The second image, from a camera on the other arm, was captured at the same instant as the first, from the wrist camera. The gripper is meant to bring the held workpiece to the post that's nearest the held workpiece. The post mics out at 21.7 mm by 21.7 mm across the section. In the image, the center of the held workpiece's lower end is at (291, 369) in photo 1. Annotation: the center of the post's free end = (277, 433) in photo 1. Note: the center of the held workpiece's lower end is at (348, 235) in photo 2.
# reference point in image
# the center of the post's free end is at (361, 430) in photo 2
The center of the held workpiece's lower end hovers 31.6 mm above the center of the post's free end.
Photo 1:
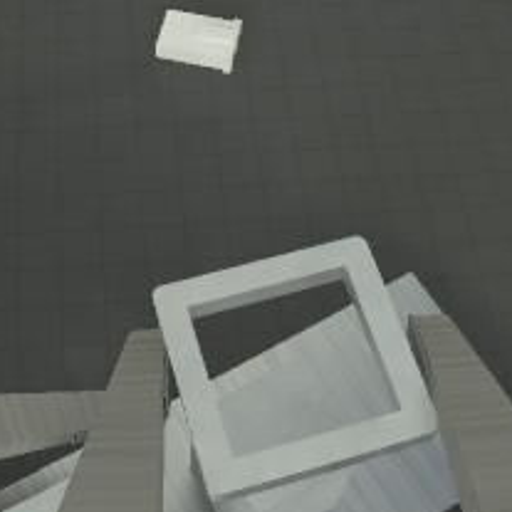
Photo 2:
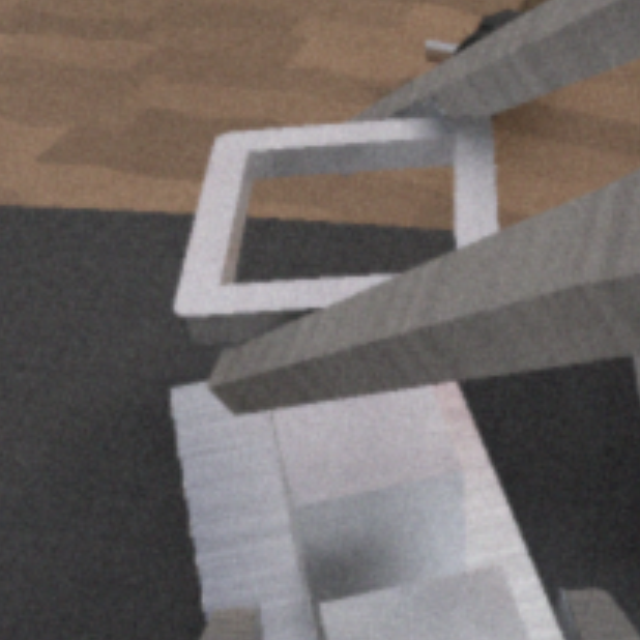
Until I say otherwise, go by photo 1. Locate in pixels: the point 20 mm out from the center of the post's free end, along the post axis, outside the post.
(289, 391)

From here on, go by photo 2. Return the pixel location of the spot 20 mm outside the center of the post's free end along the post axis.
(349, 309)

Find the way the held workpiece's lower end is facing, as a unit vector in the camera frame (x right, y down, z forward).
[0.09, 0.67, 0.74]

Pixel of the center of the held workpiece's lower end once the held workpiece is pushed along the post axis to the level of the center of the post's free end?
(368, 436)

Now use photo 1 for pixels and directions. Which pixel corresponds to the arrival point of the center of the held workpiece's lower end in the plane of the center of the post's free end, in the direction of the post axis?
(272, 440)

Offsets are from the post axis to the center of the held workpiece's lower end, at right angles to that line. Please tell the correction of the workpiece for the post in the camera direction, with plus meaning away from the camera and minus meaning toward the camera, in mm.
+1 mm

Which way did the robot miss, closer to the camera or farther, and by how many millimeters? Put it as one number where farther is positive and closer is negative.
-1 mm

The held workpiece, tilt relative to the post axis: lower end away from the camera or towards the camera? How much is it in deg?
0°

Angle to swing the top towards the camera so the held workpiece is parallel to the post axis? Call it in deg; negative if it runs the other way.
0

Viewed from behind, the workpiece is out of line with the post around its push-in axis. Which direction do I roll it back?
Counterclockwise

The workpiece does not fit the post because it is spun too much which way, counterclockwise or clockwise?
clockwise

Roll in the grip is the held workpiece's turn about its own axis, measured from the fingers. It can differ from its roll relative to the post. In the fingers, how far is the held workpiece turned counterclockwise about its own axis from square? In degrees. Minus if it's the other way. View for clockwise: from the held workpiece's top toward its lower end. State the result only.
13
